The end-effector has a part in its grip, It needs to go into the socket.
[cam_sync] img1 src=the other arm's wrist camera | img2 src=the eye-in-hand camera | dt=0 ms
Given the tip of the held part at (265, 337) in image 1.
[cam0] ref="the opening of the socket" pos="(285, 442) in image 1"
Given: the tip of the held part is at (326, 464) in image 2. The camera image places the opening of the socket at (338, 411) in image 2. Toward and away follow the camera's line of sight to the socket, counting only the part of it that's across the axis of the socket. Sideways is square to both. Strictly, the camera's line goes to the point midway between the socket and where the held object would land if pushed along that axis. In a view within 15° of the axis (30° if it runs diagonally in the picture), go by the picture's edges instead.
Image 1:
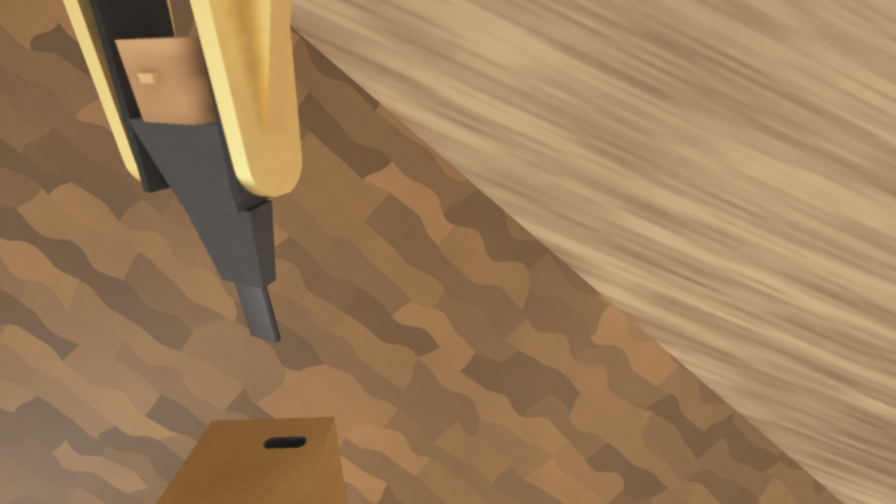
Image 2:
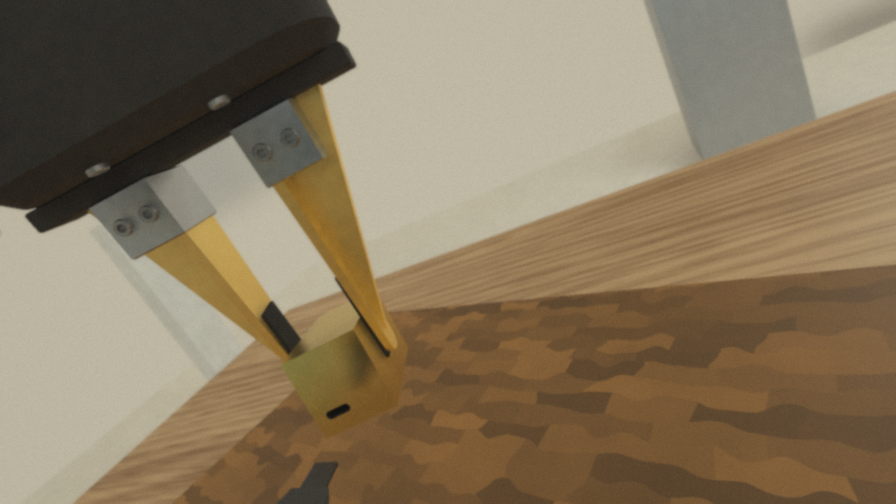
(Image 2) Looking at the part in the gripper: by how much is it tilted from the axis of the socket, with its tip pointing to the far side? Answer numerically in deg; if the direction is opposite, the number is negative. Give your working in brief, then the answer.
Tip at (326, 464)
10 mm back along its center line: (313, 488)
If it were straight, that would be at (315, 493)
The difference has a component of 3.2 px to the near side
At about 3.77 px/mm, that's 3.2 / 3.77 = 0.8 mm
Its rear end leans asin(0.8 / 10) = 5° that way, so its tip points to the far side
=> 5
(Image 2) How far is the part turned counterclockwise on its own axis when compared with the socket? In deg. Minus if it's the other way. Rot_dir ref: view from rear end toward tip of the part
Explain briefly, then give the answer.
Across its tip, its midline runs from (314, 464) to (338, 463)
Matched to the socket, that would run from (315, 469) to (337, 459)
So it's rolled about 23° clockwise
=> -23
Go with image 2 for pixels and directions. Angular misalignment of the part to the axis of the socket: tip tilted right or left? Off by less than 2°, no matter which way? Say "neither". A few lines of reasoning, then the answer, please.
Tip at (326, 464)
10 mm back along its center line: (313, 488)
If it were straight, that would be at (315, 493)
The difference has a component of 3.6 px left
At about 4.33 px/mm, that's 3.6 / 4.33 = 0.8 mm
Its rear end leans asin(0.8 / 10) = 5° that way, so its tip points right
=> Right
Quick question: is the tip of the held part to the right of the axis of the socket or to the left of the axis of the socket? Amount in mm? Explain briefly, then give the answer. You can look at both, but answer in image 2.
Tip at (326, 464), socket at (338, 411)
Gap along the axis ≈ 21.3 mm
Pushed straight in, it lands at (344, 417)
Its miss has a component of 7.9 px right
Scale that way ≈ 3.33 px/mm
Offset = 7.9 / 3.33 = 2.4 mm
=> Right, 2.4 mm
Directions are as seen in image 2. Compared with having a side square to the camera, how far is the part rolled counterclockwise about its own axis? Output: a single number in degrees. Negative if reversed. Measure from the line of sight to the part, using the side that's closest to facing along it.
32
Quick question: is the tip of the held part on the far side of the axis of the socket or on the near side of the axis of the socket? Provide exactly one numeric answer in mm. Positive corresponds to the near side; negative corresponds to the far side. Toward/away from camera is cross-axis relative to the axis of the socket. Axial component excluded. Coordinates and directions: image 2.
-1.0
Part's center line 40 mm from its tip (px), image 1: (195, 97)
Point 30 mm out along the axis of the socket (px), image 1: (255, 299)
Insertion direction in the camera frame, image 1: [0.03, 0.93, 0.36]
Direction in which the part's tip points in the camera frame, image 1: [0.04, 0.88, 0.47]
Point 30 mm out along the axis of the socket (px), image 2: (308, 482)
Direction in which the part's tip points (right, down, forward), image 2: [0.03, -0.09, 1.00]
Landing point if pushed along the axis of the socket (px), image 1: (285, 432)
